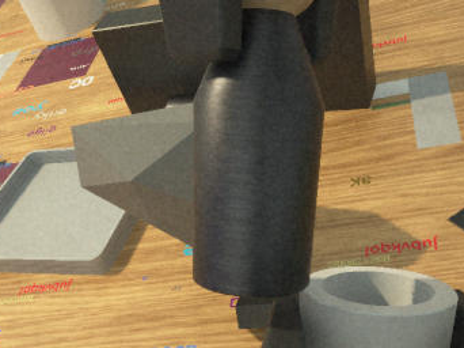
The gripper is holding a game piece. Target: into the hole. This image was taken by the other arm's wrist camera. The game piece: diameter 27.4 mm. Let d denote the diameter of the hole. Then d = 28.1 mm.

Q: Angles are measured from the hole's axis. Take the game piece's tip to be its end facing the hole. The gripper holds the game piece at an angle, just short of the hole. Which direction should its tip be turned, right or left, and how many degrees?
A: Right, 2 degrees
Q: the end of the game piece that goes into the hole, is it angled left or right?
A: left
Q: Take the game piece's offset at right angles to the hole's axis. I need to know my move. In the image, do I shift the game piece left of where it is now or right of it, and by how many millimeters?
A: Right of it, 30.5 mm
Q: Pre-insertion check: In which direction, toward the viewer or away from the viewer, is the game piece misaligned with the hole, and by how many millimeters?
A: Toward the viewer, 10.8 mm
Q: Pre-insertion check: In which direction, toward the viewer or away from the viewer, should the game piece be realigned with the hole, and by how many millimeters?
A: Away from the viewer, 10.8 mm
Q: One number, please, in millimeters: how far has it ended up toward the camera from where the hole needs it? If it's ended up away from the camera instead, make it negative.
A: +10.8 mm
